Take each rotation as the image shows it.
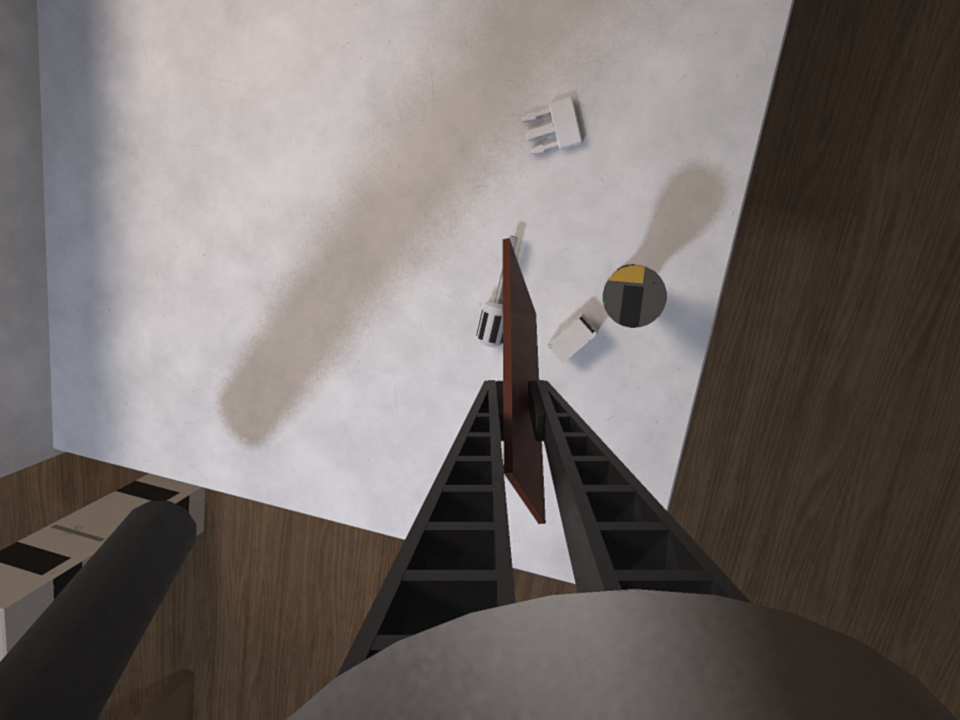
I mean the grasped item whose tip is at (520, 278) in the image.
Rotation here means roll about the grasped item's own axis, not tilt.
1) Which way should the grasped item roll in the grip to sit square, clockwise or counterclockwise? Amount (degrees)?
17° clockwise
